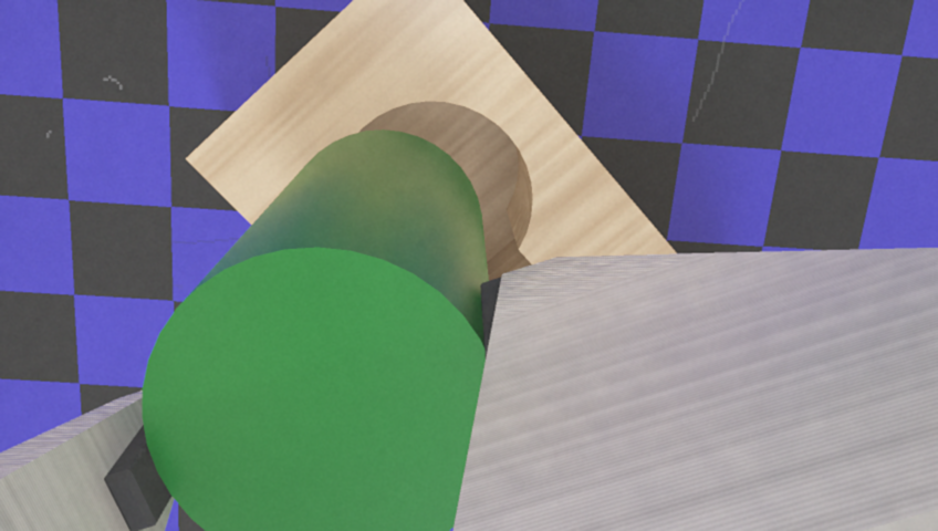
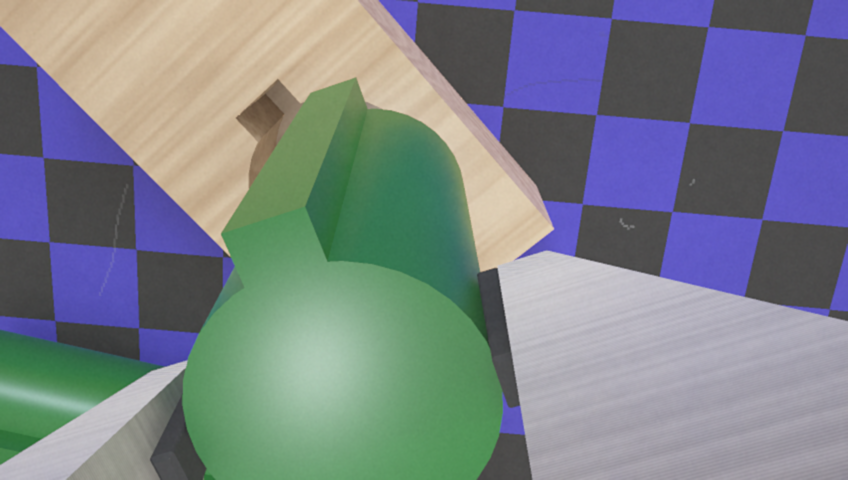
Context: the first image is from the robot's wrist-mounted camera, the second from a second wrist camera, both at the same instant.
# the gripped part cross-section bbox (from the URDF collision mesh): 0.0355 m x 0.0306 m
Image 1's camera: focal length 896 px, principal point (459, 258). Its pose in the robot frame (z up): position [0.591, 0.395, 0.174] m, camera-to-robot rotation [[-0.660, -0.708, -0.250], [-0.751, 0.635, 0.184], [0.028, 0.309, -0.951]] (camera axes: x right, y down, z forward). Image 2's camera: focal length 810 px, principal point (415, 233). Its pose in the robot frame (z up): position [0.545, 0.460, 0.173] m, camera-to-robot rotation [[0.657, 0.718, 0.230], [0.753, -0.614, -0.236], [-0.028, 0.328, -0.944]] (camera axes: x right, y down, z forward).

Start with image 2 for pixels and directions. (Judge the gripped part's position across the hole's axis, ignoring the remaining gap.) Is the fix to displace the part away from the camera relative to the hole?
Yes
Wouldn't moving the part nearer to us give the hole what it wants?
No
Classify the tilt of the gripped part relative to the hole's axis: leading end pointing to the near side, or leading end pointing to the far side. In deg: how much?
near side, 1°
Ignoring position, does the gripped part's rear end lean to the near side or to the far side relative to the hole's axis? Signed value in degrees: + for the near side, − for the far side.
-1
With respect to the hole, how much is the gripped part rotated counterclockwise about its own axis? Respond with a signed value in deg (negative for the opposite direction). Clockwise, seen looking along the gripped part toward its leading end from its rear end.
-23
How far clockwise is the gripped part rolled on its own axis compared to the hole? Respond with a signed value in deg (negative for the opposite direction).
+23
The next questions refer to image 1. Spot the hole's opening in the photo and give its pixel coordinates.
(432, 202)
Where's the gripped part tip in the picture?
(383, 228)
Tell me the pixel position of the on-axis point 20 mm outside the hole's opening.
(432, 236)
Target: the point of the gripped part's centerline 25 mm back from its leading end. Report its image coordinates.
(368, 277)
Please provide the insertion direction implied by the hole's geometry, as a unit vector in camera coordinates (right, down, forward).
[-0.03, -0.31, 0.95]
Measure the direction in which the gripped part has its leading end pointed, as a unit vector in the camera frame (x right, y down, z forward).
[0.00, -0.28, 0.96]
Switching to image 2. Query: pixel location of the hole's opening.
(338, 187)
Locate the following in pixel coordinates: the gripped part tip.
(375, 197)
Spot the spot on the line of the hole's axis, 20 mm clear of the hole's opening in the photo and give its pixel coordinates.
(324, 221)
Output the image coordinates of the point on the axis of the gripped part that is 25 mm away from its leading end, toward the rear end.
(366, 252)
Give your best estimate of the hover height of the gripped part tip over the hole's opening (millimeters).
11 mm
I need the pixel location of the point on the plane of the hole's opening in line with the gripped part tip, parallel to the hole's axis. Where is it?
(379, 180)
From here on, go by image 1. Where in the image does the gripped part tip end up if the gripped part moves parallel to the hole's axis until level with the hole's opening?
(387, 210)
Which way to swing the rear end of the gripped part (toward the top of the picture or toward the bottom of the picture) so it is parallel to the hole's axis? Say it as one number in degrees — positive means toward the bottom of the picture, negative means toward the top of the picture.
+2
